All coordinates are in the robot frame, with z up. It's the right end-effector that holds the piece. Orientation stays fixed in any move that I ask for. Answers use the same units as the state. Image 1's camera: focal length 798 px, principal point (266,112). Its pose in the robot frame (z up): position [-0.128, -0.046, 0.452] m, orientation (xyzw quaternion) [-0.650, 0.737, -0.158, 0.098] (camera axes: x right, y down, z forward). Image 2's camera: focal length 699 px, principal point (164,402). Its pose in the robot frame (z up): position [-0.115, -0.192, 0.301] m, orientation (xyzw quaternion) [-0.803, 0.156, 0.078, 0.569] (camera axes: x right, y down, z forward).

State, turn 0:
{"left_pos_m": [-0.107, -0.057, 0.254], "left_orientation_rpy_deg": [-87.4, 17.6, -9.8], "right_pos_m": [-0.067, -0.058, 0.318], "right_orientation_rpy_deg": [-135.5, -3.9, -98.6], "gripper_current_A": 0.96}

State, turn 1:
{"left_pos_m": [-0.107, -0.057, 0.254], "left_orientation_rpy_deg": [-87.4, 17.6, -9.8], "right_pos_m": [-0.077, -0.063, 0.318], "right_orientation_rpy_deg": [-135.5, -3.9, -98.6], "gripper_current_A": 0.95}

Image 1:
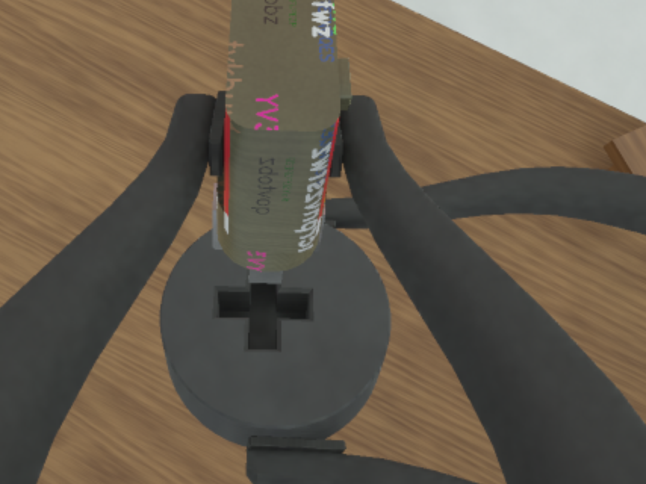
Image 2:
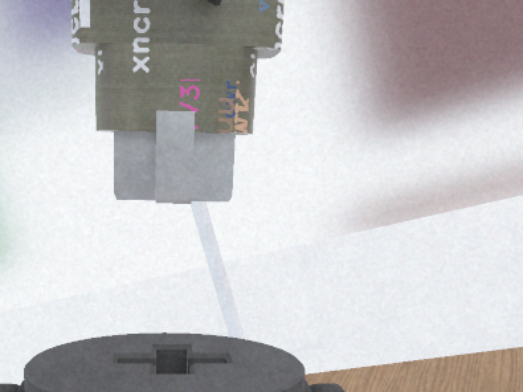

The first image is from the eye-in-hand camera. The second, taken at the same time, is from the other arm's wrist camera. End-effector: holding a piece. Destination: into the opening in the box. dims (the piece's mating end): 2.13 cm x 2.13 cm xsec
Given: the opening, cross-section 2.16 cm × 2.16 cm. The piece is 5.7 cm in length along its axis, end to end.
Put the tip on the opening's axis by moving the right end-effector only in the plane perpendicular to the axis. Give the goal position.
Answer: [-0.077, -0.063, 0.318]
